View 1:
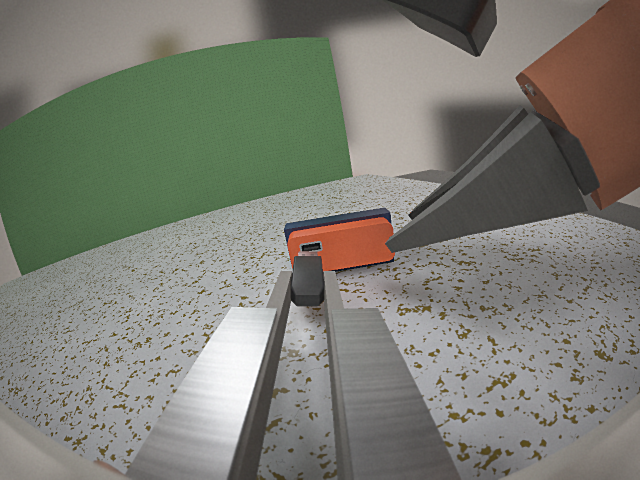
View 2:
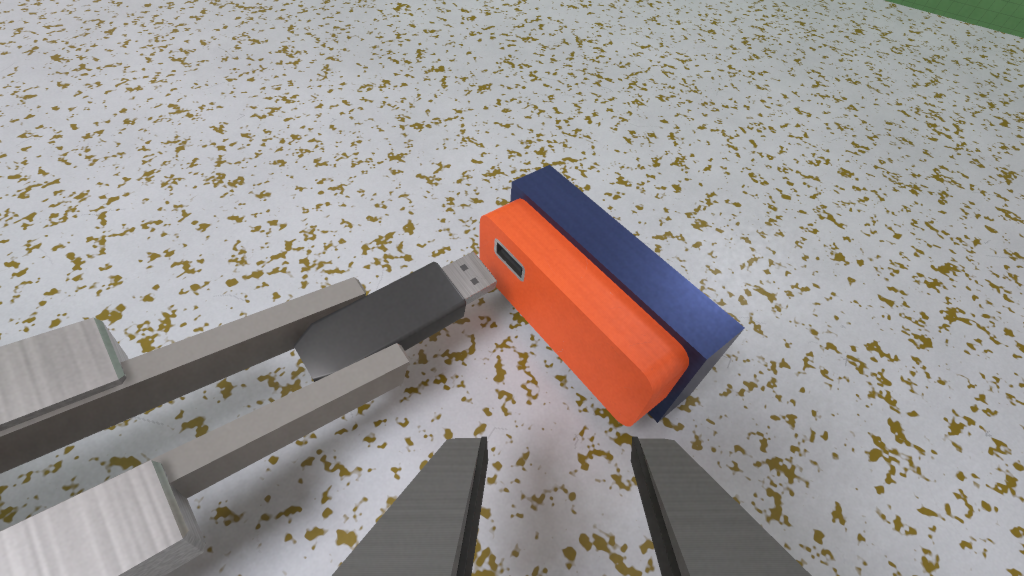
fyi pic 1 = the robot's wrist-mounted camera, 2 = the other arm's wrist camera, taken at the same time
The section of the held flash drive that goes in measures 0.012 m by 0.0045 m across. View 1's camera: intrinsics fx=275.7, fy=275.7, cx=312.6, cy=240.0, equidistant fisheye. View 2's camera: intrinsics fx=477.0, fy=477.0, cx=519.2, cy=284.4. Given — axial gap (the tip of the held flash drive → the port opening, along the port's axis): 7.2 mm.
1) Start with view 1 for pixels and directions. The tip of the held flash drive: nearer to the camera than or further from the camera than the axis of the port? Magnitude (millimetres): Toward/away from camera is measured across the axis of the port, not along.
2.1 mm further
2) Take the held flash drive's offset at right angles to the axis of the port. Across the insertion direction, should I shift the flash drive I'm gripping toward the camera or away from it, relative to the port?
I should shift it toward the camera.
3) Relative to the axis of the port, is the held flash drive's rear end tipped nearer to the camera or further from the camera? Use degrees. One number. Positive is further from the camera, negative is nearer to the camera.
0
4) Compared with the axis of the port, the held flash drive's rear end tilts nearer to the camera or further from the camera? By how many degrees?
0 deg
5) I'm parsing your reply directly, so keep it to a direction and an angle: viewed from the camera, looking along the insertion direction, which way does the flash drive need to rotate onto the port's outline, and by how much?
counterclockwise 10°
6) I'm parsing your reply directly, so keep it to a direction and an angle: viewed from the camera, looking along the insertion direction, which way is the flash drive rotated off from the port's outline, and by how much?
clockwise 10°
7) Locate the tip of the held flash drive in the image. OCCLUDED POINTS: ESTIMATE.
(308, 254)
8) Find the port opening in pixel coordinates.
(311, 247)
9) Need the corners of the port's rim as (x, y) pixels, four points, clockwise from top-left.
(301, 245), (319, 242), (320, 249), (302, 252)
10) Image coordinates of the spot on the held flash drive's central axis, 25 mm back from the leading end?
(307, 272)
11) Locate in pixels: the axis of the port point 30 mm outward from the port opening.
(310, 267)
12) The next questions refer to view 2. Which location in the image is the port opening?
(509, 259)
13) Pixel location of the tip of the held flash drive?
(484, 269)
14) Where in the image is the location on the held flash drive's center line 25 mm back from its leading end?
(409, 310)
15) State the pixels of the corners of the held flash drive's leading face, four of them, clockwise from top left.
(473, 250), (497, 280), (495, 288), (472, 259)
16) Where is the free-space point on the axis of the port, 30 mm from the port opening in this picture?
(419, 307)
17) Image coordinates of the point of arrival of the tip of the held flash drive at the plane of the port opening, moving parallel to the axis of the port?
(504, 259)
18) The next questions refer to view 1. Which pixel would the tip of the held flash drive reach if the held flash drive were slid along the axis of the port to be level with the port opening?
(308, 250)
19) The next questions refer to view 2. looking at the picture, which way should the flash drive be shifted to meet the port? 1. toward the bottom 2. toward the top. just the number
1
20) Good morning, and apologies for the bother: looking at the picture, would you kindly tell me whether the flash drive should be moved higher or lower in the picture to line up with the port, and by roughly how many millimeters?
Lower, by 0.8 mm
